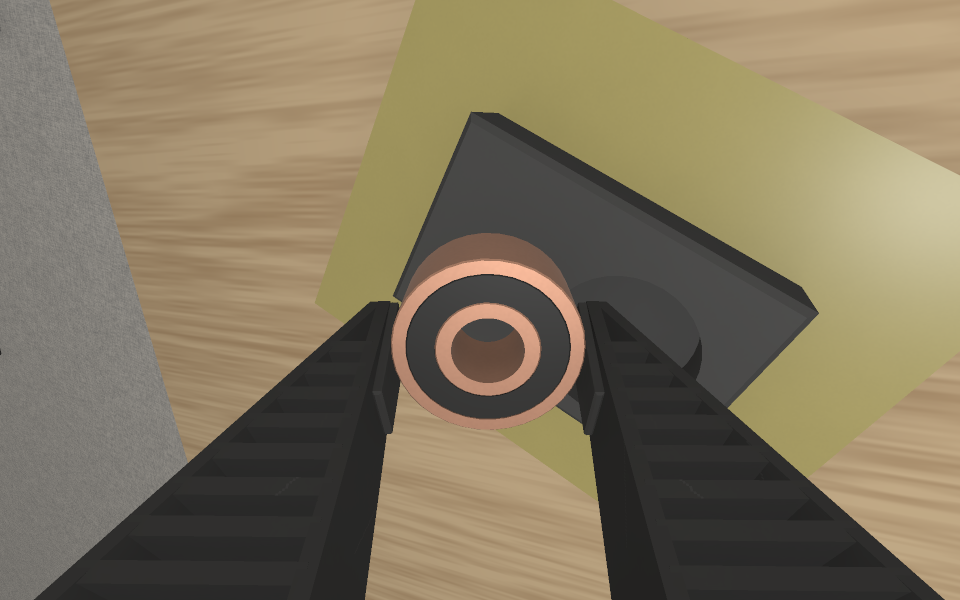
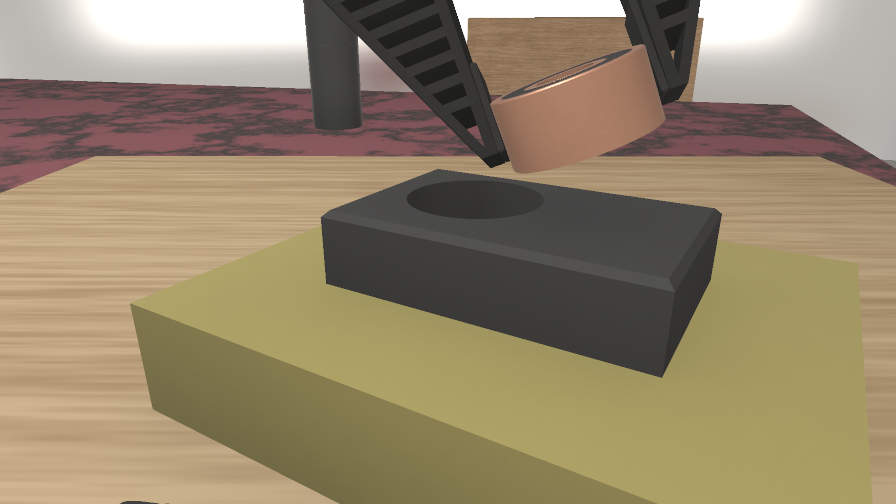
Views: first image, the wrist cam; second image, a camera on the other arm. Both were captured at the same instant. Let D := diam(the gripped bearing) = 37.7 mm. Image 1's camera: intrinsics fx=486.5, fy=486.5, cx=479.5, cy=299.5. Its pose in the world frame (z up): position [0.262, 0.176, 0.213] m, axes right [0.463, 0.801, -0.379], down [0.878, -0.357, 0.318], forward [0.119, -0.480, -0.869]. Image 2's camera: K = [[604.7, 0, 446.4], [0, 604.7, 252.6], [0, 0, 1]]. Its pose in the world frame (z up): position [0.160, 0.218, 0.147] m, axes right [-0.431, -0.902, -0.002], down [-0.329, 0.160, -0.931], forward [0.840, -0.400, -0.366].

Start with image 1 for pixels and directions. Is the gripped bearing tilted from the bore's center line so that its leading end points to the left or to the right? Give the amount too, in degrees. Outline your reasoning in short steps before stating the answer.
Leading end at (487, 313)
10 mm back along its center line: (487, 334)
If it were straight, that would be at (470, 330)
The difference has a component of 16.4 px to the right
At about 4.5 px/mm, that's 16.4 / 4.5 = 3.6 mm
Its back end leans asin(3.6 / 10) = 21° that way, so its leading end points to the left
Final answer: left, 21°
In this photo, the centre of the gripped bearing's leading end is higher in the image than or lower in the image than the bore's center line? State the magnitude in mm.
higher, 12.0 mm
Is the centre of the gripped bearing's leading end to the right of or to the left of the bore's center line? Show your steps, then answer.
Leading end at (487, 313), bore at (617, 349)
Gap along the axis ≈ 17.9 mm
Pushed straight in, it lands at (513, 290)
Its miss has a component of 108.4 px to the left
Scale that way ≈ 3.95 px/mm
Offset = 108.4 / 3.95 = 27.4 mm
Final answer: left
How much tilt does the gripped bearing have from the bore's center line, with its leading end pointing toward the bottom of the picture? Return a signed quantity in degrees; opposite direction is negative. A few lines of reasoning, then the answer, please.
Leading end at (487, 313)
10 mm back along its center line: (487, 334)
If it were straight, that would be at (470, 330)
The difference has a component of 2.4 px toward the bottom of the picture
At about 4.4 px/mm, that's 2.4 / 4.4 = 0.5 mm
Its back end leans asin(0.5 / 10) = 3° that way, so its leading end points toward the top of the picture
Final answer: -3
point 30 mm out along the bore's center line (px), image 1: (596, 413)
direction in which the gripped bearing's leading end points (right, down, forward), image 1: [0.02, -0.39, 0.92]
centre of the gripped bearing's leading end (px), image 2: (586, 143)
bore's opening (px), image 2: (475, 197)
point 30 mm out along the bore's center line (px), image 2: (476, 86)
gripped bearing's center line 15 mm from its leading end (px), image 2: (567, 84)
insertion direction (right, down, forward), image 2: [0.00, 0.93, 0.37]
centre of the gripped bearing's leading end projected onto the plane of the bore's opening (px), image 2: (580, 212)
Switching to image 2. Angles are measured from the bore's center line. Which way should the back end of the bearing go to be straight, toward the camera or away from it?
Toward the camera, by 2°.
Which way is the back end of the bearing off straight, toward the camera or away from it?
Away from the camera, by 2°.
